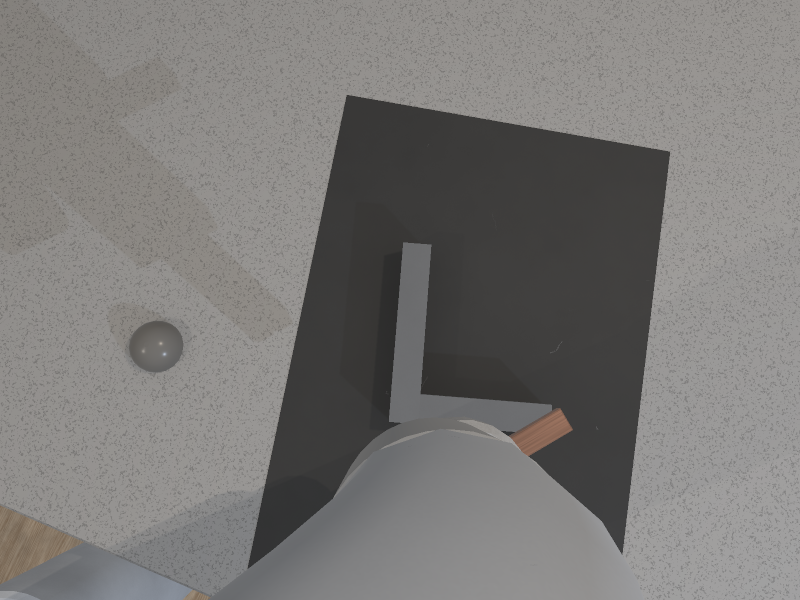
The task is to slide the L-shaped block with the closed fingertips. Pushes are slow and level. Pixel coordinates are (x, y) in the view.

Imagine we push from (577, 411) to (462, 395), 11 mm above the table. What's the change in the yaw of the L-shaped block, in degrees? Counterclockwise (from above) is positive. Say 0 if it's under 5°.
-16
